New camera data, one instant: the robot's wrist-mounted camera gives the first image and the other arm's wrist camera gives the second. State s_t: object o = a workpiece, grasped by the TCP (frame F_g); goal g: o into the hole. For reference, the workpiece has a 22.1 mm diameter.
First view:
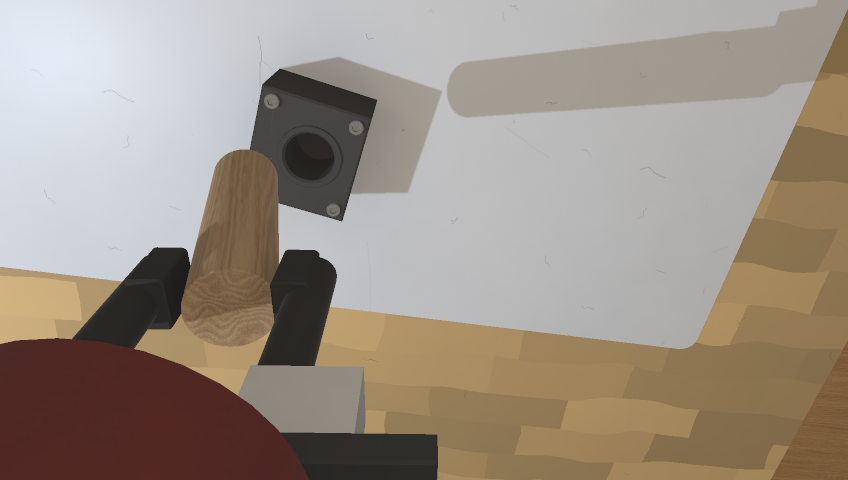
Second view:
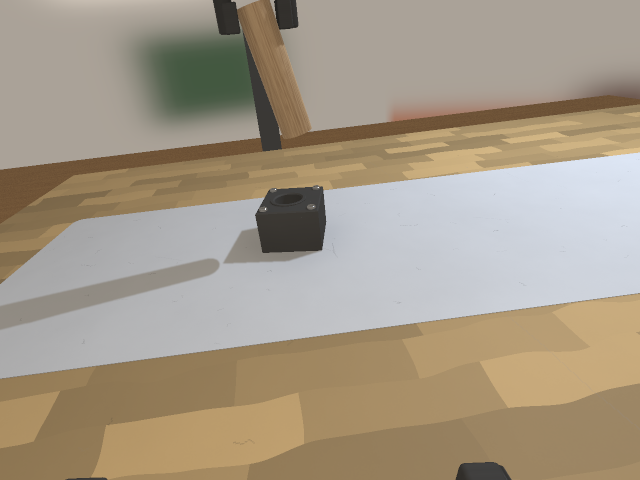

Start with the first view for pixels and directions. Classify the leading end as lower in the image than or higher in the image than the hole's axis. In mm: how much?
Higher, 11 mm
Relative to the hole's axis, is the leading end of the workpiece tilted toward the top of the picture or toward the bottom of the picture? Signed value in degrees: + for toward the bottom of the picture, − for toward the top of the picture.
-1
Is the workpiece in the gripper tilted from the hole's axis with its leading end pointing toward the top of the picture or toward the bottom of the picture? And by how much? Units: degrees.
Up, 1°
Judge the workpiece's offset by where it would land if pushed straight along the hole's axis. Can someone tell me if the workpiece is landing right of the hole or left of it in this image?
It's landing left of it.
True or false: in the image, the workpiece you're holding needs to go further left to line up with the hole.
False
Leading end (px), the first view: [246, 178]
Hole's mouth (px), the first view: [309, 158]
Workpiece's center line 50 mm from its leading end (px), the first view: [238, 244]
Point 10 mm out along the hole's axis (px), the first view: [305, 165]
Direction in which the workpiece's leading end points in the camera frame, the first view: [-0.23, -0.46, 0.86]
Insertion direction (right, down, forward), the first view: [0.00, -0.46, 0.89]
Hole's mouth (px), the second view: [288, 198]
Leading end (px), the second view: [297, 132]
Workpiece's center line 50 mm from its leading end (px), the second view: [271, 59]
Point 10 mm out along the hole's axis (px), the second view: [286, 186]
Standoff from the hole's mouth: 53 mm
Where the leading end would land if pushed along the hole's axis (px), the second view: [305, 200]
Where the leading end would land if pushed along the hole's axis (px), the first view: [278, 134]
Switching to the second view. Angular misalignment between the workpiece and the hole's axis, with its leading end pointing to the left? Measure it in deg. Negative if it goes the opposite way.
-13
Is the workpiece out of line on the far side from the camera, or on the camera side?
On the camera side, 9 mm.
